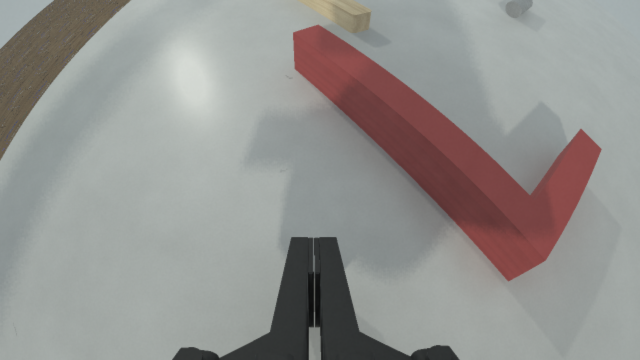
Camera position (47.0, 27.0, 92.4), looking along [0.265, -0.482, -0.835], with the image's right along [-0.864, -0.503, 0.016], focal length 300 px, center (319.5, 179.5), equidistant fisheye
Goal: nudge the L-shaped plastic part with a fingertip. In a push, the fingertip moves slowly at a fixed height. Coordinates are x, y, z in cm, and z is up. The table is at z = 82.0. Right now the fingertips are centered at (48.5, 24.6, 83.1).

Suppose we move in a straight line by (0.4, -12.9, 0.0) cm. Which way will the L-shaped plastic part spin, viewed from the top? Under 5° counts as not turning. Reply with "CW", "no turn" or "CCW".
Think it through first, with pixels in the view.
The push goes from (314, 264) to (423, 64).
In the view, it goes mostly up.
The center of mass is at (462, 146).
The push's line passes left of the center of mass.
Pushing up, left of the center of mass, turns it clockwise.
Answer: CW

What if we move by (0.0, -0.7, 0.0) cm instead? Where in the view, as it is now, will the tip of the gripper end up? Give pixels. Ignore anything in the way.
(325, 247)
